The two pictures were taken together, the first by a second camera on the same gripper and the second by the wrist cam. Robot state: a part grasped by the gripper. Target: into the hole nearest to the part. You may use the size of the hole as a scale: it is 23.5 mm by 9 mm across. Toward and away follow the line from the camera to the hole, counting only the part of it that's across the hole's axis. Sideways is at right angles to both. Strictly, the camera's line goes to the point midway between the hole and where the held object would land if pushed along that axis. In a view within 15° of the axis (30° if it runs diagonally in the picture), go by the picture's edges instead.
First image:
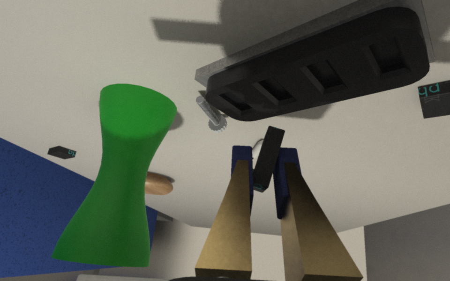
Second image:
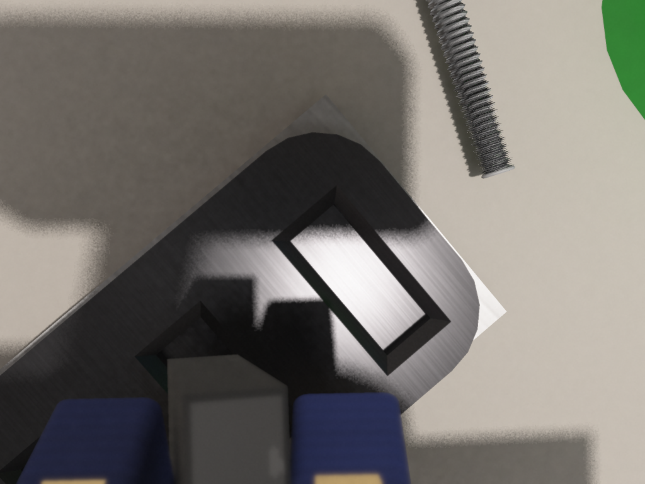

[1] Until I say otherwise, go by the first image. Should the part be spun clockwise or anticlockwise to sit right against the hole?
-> anticlockwise
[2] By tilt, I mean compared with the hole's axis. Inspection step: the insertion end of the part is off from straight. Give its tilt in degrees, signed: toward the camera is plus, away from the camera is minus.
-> 4°
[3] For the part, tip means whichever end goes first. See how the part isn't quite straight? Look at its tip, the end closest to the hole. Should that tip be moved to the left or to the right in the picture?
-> Left
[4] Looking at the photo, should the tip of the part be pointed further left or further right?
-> It should be pointed further left.
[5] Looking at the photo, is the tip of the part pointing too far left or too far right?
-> It's pointing too far right.
